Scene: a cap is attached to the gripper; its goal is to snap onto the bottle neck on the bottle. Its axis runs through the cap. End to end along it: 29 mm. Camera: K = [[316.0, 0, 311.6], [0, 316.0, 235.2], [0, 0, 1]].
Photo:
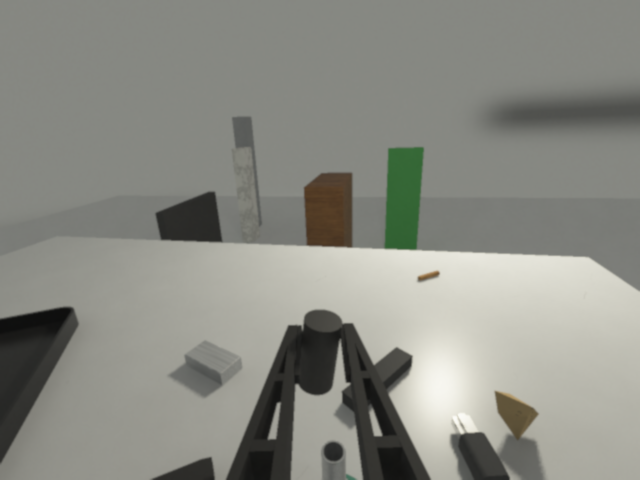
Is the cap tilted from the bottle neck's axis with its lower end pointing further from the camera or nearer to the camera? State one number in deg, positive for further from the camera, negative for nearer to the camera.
-0.2

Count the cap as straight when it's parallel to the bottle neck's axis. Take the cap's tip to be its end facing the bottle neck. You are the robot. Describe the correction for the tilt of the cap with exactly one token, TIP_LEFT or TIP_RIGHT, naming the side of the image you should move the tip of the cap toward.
TIP_RIGHT

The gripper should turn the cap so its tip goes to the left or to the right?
So the tip goes to the right.

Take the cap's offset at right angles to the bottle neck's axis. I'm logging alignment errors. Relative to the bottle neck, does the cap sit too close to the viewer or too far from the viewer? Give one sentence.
It sits too far from the viewer.

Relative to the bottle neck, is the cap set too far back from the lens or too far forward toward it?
Too far back from the lens, 6 mm.

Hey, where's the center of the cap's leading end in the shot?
(315, 381)

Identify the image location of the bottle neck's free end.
(333, 451)

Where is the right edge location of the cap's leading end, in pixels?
(332, 382)

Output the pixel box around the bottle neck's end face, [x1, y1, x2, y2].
[321, 439, 345, 464]

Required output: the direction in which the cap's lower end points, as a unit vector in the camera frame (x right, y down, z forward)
[-0.10, 0.94, 0.33]

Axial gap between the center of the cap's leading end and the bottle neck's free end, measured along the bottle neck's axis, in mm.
32 mm

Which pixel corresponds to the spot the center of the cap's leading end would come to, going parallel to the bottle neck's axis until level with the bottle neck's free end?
(318, 439)

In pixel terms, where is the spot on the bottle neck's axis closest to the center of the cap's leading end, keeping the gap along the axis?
(331, 391)
